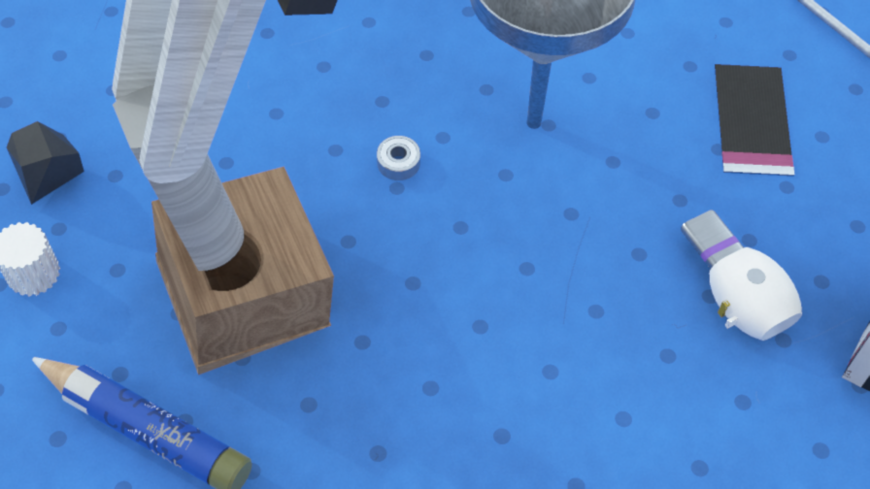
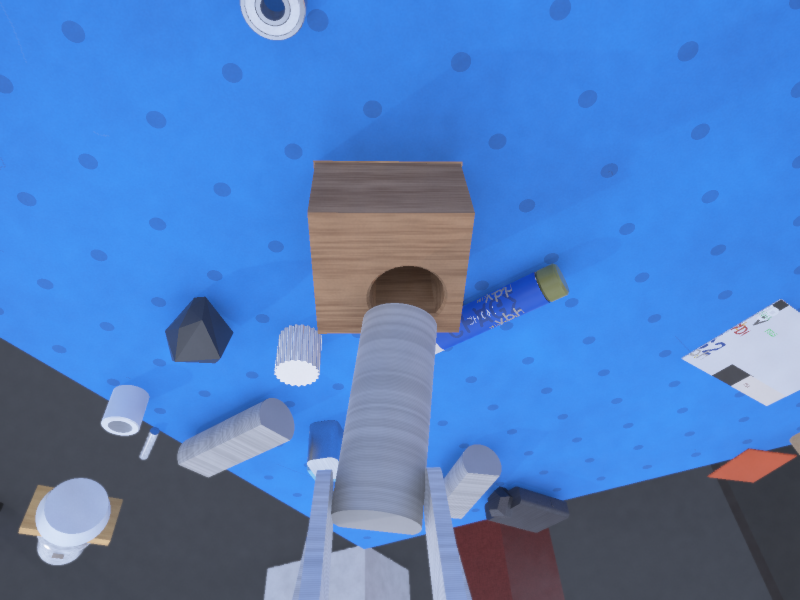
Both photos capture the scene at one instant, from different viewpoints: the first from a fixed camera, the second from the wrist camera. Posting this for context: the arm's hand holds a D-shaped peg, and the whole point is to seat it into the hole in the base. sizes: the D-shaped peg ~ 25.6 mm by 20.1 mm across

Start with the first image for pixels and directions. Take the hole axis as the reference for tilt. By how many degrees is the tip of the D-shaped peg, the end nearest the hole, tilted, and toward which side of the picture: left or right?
16° to the right

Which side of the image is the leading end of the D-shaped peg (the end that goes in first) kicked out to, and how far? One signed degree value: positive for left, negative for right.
-16°

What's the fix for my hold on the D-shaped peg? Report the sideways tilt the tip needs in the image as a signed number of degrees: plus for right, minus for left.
-16°

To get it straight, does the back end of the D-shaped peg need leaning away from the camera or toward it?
Toward the camera

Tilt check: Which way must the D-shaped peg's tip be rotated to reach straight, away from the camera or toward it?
The tip must be rotated 4° away from the camera.

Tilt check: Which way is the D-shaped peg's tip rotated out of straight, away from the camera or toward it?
The tip is rotated 4° toward the camera.

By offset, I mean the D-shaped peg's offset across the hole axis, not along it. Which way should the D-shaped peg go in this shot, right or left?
It should go right.

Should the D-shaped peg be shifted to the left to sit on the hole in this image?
No

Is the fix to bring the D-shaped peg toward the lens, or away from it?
Toward the lens, 1.5 mm.

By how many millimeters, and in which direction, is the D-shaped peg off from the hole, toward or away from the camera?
1.5 mm away from the camera
